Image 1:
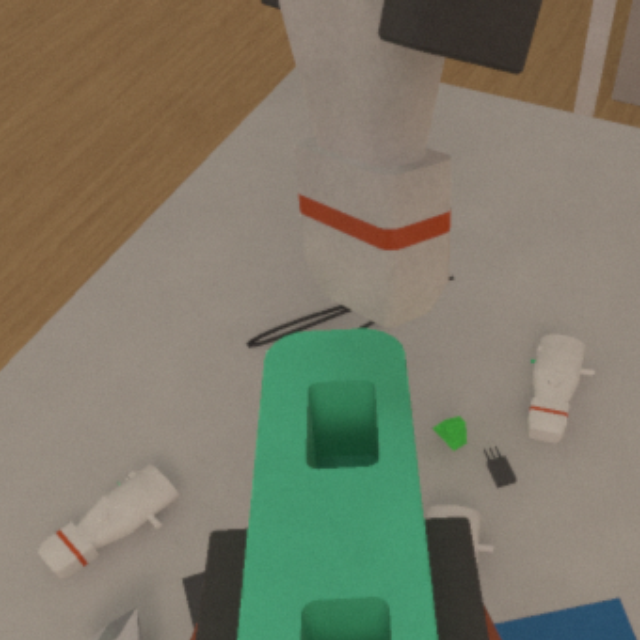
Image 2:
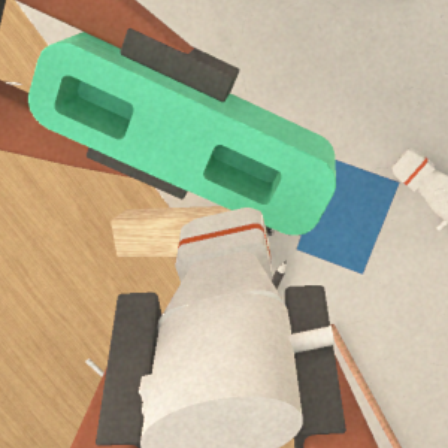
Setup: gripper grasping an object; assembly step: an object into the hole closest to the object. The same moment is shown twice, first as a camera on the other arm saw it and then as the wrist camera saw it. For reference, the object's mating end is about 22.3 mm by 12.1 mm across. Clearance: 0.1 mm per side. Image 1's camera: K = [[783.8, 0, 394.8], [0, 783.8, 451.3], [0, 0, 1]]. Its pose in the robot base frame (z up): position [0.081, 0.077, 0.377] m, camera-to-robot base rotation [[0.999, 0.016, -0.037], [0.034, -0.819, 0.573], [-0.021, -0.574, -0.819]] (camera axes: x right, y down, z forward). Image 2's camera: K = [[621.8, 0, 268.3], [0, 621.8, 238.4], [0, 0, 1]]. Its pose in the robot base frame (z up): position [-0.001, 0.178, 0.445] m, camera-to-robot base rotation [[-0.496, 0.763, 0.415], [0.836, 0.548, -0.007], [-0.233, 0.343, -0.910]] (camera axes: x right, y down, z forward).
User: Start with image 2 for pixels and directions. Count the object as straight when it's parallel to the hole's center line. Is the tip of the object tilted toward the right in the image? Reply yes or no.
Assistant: no
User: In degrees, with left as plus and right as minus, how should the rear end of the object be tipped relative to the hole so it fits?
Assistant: +8°
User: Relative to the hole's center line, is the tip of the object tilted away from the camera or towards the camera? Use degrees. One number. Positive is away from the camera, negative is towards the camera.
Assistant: -1
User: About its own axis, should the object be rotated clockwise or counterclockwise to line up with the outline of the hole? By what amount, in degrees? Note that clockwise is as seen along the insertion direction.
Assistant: clockwise, 37°
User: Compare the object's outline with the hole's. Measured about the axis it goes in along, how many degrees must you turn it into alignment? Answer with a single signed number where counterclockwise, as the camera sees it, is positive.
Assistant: -37 degrees
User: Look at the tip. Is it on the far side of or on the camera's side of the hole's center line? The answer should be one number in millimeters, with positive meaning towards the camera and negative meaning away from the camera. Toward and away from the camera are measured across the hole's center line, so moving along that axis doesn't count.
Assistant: -6.8
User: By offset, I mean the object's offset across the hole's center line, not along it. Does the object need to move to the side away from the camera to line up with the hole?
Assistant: No
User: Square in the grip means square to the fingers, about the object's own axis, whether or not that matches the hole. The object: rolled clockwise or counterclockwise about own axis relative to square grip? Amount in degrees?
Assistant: counterclockwise, 12°
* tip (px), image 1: [376, 300]
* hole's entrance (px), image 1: [342, 421]
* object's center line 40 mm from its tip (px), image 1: [363, 5]
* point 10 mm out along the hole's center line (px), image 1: [338, 377]
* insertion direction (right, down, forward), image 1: [0.01, 0.71, 0.70]
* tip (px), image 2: [225, 227]
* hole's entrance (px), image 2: [242, 175]
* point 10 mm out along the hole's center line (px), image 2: [238, 187]
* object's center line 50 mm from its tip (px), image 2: [223, 342]
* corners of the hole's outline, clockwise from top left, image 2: [216, 142], [284, 173], [267, 207], [201, 177]
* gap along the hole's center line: 24.1 mm
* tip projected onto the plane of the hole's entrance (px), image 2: [236, 195]
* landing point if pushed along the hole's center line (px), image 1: [380, 416]
